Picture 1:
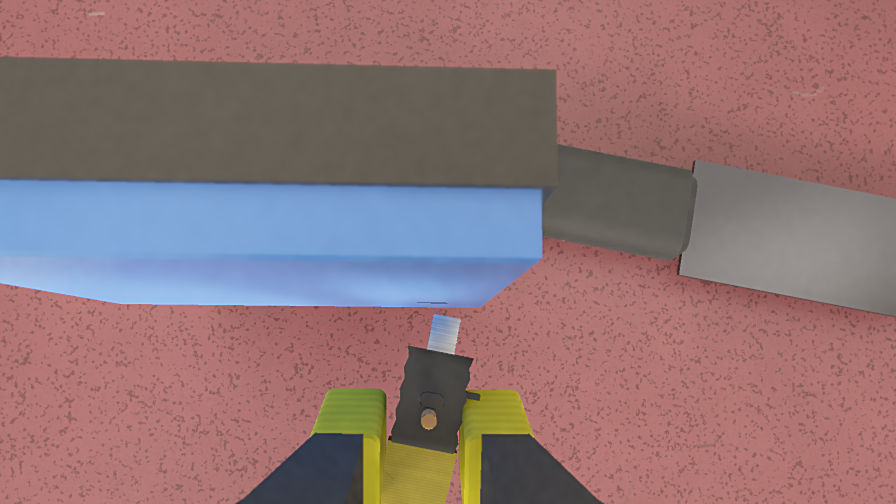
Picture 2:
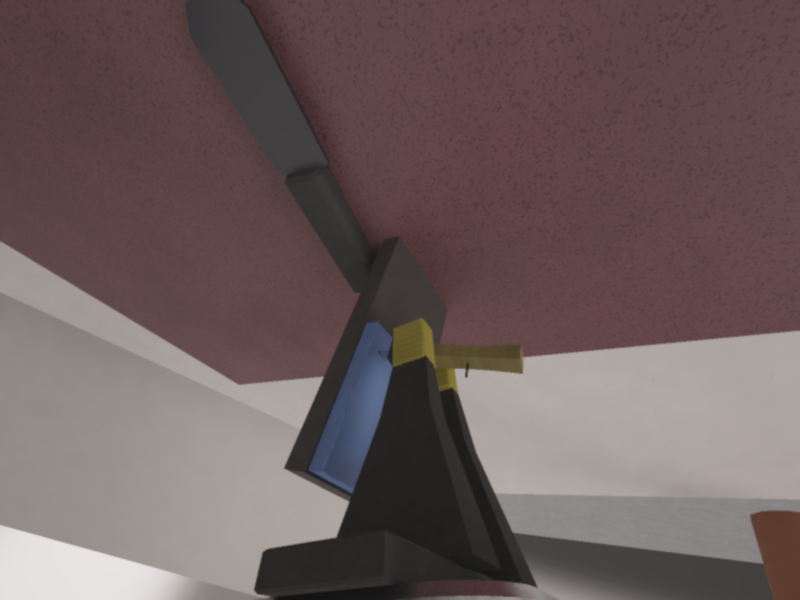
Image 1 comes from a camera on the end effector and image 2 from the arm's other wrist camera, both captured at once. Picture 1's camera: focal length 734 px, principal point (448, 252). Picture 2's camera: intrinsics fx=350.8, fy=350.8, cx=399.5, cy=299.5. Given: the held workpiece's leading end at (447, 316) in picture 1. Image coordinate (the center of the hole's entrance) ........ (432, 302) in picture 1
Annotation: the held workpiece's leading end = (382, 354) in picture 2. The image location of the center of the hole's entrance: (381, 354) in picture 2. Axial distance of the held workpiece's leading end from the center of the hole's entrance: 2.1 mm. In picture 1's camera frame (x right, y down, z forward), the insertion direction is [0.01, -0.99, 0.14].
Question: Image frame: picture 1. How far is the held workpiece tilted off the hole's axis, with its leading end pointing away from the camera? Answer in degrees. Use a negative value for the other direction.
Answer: -1
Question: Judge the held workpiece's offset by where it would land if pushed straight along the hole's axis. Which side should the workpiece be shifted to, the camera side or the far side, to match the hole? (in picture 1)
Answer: The far side, 1.4 mm.
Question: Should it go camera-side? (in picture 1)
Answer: No.
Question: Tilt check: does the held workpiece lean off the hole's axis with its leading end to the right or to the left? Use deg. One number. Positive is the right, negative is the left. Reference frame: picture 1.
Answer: 10
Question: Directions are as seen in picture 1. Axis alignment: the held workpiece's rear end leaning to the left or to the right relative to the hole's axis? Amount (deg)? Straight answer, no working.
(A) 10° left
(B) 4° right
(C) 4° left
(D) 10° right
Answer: A
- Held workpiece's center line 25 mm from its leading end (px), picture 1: (413, 491)
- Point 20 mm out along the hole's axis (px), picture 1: (430, 442)
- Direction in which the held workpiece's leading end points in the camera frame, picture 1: [0.19, -0.97, 0.13]
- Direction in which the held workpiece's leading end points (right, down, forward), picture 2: [-0.91, 0.03, 0.41]
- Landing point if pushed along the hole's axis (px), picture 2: (377, 354)
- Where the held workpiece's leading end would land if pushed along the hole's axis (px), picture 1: (447, 302)
